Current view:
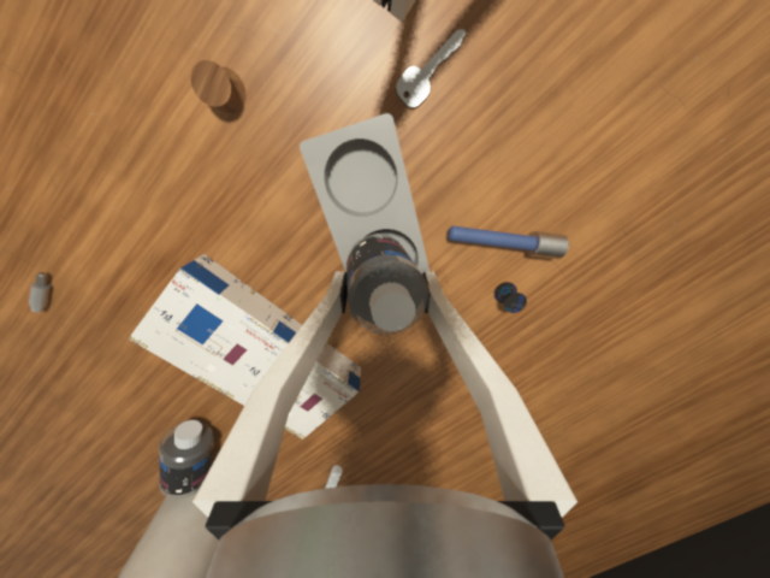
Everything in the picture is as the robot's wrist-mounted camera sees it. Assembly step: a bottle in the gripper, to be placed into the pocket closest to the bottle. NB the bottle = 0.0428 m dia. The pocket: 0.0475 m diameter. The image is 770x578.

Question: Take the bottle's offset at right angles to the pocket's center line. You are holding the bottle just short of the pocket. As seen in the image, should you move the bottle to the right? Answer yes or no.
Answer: Yes
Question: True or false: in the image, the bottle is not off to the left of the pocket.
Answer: False
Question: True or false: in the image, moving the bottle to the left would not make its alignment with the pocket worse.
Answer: False
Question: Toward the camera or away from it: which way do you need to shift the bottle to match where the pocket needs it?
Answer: Away
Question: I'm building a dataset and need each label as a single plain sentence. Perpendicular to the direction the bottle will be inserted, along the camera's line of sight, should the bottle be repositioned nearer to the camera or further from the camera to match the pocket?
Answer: It should be repositioned further from the camera.
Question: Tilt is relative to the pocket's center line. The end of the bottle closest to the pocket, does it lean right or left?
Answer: It leans left.
